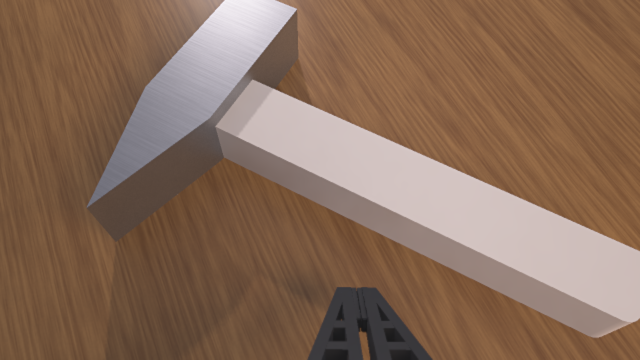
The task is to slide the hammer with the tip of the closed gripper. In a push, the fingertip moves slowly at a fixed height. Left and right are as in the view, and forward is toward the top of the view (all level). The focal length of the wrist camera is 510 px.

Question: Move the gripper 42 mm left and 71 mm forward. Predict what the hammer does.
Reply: It slides, and turns counterclockwise by about 20° (seen from above).

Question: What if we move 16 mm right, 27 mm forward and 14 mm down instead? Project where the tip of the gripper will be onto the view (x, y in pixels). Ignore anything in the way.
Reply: (394, 232)

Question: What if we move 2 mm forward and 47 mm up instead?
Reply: (372, 224)

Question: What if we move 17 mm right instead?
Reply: (412, 294)
